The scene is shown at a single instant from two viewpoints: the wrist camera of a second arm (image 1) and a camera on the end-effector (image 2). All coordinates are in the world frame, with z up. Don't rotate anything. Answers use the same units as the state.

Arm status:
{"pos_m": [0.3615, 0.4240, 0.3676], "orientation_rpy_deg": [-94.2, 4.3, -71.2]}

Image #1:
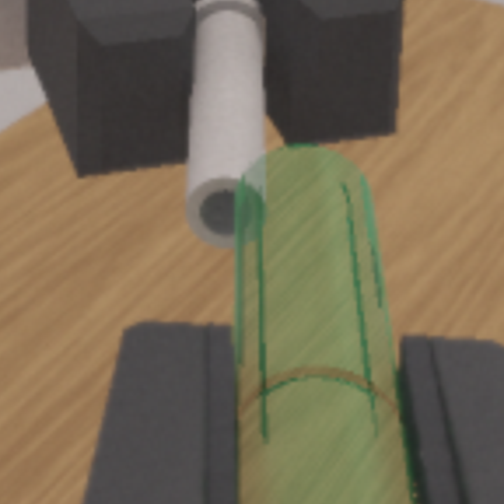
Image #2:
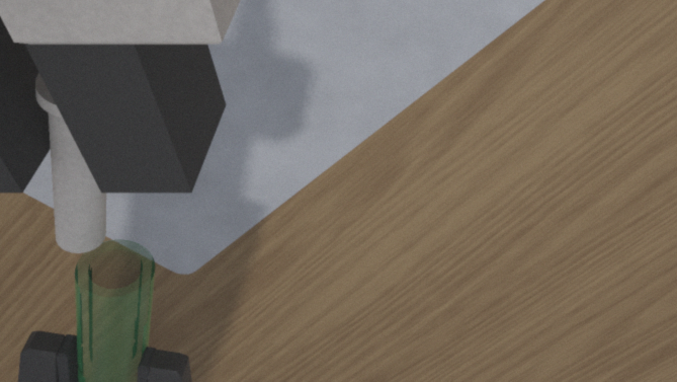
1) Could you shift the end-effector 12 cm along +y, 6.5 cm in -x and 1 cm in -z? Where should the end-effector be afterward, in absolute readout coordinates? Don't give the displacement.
[0.2965, 0.5440, 0.3576]
